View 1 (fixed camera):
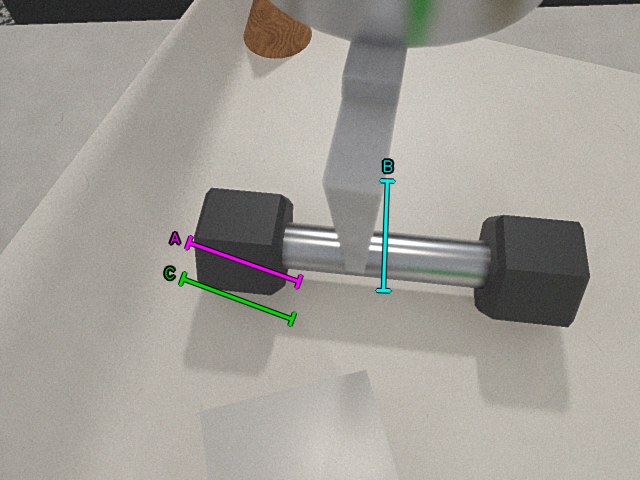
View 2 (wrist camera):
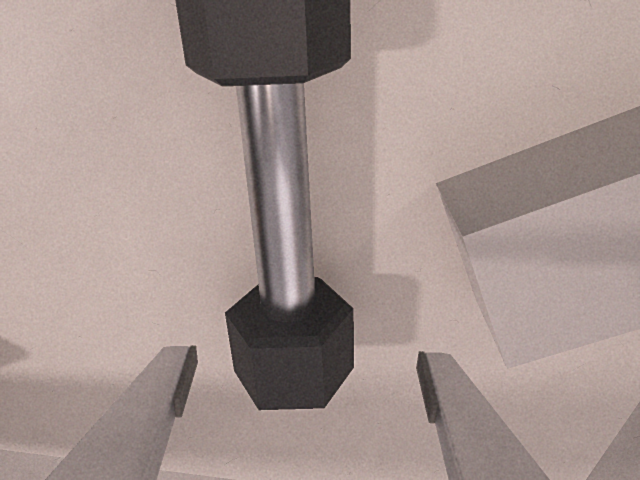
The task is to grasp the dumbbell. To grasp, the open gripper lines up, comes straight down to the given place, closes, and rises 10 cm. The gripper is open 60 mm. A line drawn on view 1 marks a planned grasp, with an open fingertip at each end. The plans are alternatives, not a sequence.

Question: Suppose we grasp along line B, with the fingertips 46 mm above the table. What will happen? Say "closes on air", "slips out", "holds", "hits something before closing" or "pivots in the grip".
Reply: closes on air

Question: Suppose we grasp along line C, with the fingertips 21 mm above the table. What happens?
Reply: It slips out as the fingers close.
